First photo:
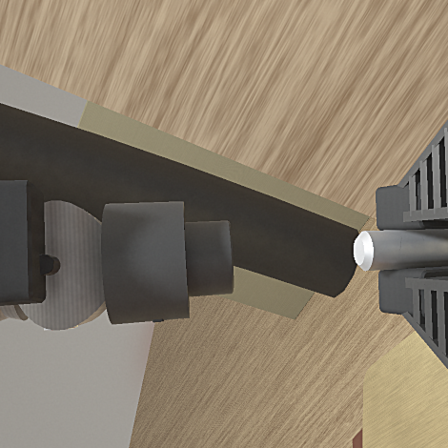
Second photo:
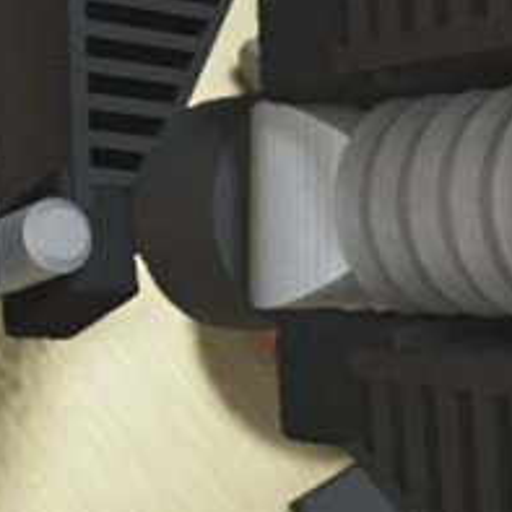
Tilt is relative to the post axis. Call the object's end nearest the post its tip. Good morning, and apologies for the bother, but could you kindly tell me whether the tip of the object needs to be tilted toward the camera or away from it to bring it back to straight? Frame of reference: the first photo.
Away
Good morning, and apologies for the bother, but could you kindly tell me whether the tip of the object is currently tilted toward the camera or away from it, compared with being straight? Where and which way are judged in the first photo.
Toward
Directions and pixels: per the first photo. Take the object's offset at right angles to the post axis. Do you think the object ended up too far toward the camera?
No
